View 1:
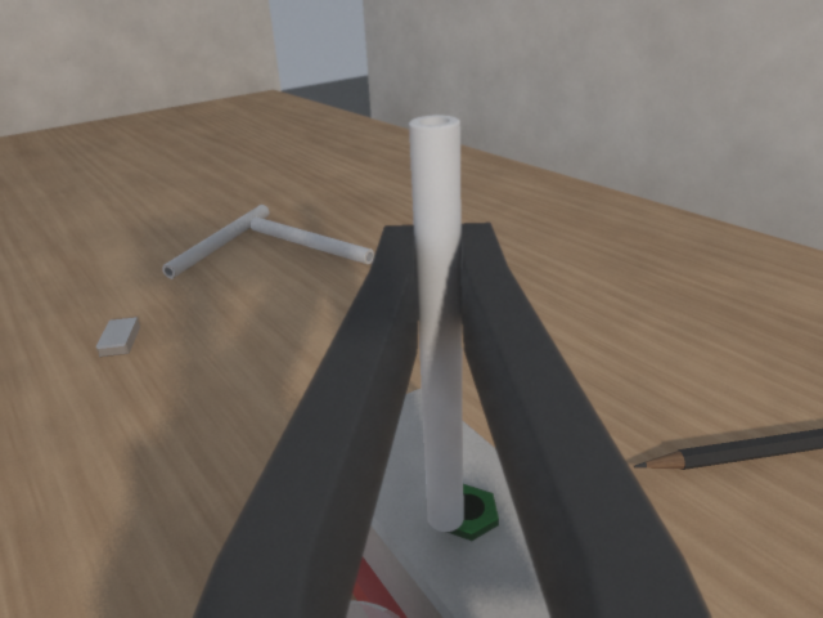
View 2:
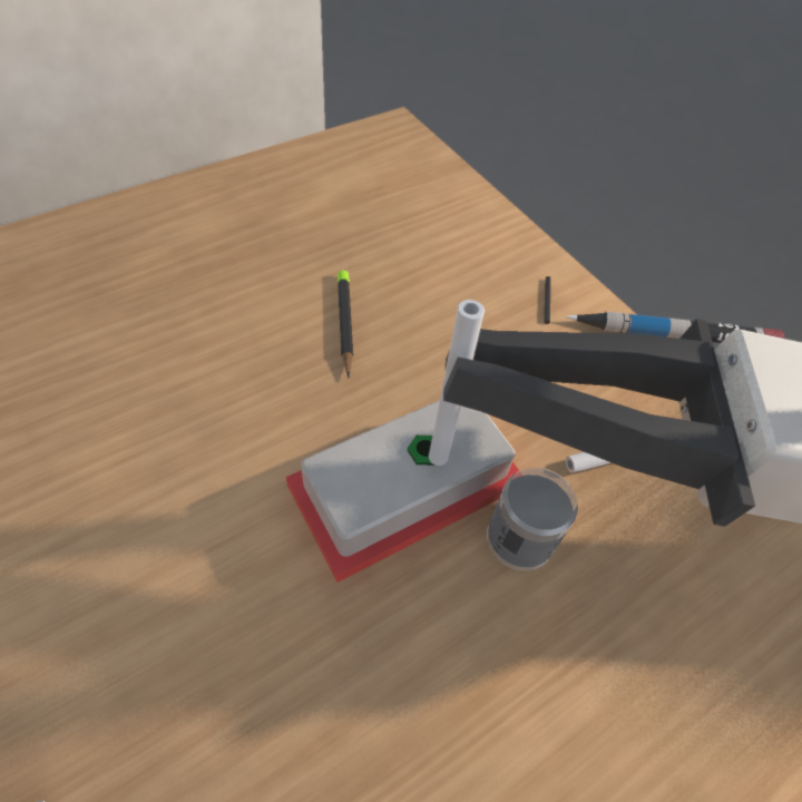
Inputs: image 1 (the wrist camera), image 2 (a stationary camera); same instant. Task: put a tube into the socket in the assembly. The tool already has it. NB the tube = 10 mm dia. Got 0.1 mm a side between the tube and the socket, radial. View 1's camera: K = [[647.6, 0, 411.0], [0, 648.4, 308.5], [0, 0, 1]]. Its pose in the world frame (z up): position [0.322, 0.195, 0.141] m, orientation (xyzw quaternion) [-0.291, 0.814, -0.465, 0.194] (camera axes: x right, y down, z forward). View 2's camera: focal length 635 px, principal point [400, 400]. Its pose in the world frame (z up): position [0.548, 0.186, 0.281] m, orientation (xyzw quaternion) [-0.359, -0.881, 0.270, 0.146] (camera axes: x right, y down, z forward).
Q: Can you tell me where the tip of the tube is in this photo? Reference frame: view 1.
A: [445, 517]

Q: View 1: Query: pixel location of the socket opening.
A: [467, 506]

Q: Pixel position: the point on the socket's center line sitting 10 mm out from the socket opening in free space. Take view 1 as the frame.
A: [467, 481]

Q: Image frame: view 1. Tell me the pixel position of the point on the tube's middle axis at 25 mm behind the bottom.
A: [443, 448]

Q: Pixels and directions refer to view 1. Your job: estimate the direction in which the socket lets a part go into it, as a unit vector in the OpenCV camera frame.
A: [0.05, 0.87, 0.49]

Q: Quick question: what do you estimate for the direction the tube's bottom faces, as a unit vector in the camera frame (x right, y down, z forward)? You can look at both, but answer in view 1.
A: [0.05, 0.87, 0.49]

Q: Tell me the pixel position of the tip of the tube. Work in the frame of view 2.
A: [438, 457]

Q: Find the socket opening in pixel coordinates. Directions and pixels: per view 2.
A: [425, 448]

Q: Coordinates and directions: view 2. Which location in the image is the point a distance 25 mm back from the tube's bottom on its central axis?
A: [444, 430]

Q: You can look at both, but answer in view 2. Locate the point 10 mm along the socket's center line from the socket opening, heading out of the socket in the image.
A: [427, 437]

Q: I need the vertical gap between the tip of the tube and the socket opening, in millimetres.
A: 3.0 mm

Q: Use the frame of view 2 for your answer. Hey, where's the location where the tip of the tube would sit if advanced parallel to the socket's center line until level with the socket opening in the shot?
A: [437, 460]

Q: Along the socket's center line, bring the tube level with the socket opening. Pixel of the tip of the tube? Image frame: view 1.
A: [445, 525]

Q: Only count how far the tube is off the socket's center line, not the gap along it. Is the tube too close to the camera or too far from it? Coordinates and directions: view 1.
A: Too close

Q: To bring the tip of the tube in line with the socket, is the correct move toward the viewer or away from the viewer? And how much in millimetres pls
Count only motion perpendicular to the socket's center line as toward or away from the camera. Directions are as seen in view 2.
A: Away, 5.6 mm
